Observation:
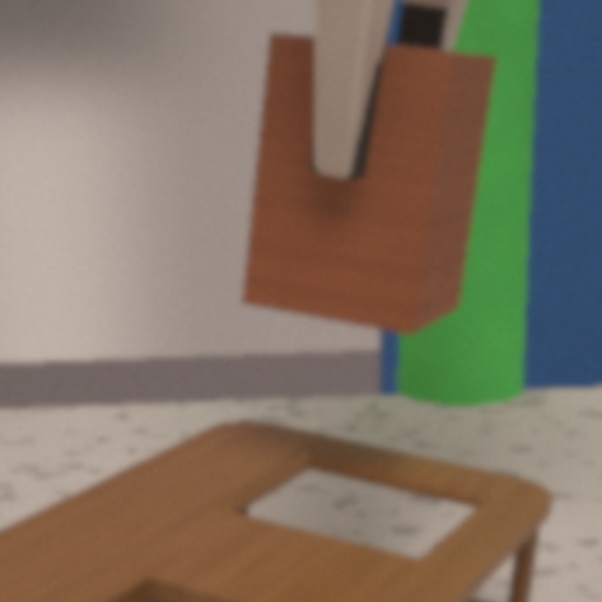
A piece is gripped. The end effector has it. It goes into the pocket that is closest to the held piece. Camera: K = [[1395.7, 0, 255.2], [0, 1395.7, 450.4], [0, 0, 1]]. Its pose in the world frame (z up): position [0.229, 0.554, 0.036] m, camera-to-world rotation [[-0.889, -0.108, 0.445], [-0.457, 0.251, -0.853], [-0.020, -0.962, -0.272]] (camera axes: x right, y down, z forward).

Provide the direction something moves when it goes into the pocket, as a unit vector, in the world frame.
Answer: [0.10, 0.00, -1.00]

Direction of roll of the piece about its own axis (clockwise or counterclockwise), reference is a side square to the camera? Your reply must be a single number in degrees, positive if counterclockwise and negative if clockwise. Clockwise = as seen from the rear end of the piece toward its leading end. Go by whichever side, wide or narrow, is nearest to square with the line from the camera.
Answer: -17

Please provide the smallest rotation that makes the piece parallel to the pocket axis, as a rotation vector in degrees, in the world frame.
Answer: [-2, 1, 0]

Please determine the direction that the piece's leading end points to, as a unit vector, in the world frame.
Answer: [0.12, 0.04, -0.99]

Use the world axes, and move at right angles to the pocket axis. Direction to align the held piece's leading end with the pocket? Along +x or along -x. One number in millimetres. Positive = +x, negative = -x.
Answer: -13.6

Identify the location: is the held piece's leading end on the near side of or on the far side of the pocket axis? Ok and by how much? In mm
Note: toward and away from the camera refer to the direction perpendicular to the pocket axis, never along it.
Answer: far side, 24.0 mm

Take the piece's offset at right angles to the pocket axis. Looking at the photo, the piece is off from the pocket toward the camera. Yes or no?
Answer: No

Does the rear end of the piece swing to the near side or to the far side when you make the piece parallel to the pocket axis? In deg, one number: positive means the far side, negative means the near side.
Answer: -1

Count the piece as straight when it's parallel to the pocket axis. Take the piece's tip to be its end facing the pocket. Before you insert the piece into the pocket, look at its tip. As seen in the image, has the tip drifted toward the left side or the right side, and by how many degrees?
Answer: The left side, 2 degrees

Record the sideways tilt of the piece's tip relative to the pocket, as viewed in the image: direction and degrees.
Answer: Left, 2°

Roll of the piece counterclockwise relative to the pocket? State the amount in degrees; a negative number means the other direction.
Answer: 5

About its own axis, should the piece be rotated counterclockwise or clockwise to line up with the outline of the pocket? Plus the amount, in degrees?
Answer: clockwise, 5°

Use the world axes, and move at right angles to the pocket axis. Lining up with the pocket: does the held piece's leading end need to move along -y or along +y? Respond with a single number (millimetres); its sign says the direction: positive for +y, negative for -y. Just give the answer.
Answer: 20.4

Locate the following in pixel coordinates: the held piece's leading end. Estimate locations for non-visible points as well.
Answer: (353, 306)

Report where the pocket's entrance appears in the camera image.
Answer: (358, 499)

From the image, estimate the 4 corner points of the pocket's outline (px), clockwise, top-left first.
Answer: (224, 505), (310, 453), (484, 493), (415, 553)

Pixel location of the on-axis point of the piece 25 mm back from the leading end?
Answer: (368, 194)

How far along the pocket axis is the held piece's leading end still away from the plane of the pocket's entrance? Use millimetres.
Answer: 37.0 mm

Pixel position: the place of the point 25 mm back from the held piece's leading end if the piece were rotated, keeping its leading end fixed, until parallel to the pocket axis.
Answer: (364, 193)

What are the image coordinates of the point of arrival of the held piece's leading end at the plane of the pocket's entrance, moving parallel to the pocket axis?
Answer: (339, 461)
